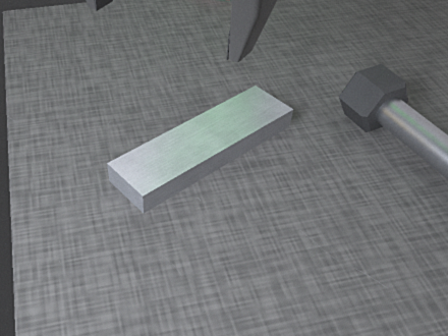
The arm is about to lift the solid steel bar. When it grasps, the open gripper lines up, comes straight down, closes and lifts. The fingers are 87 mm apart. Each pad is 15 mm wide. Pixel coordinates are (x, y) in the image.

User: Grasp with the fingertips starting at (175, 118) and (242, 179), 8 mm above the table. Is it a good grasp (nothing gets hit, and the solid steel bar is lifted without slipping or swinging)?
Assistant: Yes
